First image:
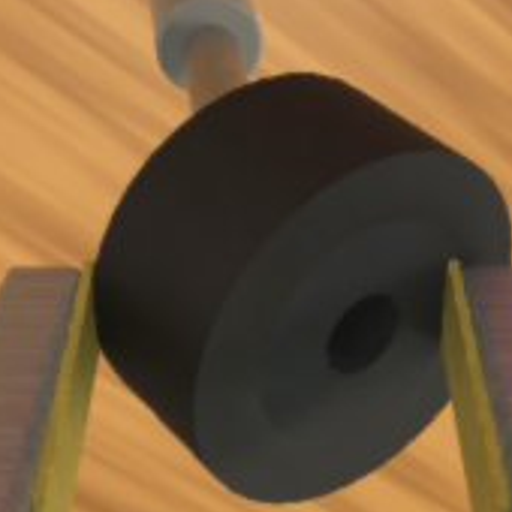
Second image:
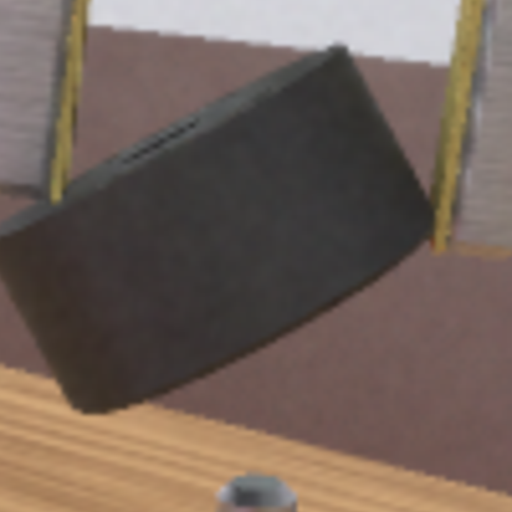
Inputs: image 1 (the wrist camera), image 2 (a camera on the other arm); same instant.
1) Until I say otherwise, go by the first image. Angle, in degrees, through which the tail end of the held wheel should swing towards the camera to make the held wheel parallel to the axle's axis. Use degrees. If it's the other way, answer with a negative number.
+11
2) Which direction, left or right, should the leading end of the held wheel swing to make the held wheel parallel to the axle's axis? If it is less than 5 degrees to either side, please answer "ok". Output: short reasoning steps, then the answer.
Leading end at (249, 240)
10 mm back along its center line: (314, 294)
If it were straight, that would be at (261, 298)
The difference has a component of 53.2 px right
At about 11.51 px/mm, that's 53.2 / 11.51 = 4.6 mm
Its tail end leans asin(4.6 / 10) = 27° that way, so its leading end points left
Final answer: Right
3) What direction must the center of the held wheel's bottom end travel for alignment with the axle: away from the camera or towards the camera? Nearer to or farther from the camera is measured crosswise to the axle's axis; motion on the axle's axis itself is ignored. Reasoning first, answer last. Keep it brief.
The first image: leading end at (249, 240), axle at (231, 146)
The second image: leading end at (256, 318), axle at (257, 481)
Let g be the gap along the axis, d the offset away from the first image's camera, and s the offset to the right in the first image
s ≈ -0.3 mm
In the first image it looks 8.8 mm out along the axis: 0.45 g + 0.89 d = 8.8
In the second image it looks 13.6 mm out along the axis: 0.95 g + 0.29 d - 0.06 s = 13.6
Solving: g = 13.3 mm, d = 3.1 mm
Final answer: Towards
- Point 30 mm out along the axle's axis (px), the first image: (268, 310)
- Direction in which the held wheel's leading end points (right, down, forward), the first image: [-0.59, -0.44, 0.68]
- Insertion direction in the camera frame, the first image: [-0.12, -0.46, 0.88]
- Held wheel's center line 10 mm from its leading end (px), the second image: (199, 214)
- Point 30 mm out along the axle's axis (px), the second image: (262, 127)
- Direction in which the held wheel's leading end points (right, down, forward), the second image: [0.48, 0.87, 0.05]
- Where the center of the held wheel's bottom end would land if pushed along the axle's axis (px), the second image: (253, 470)
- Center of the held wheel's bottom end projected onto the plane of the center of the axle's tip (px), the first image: (234, 174)
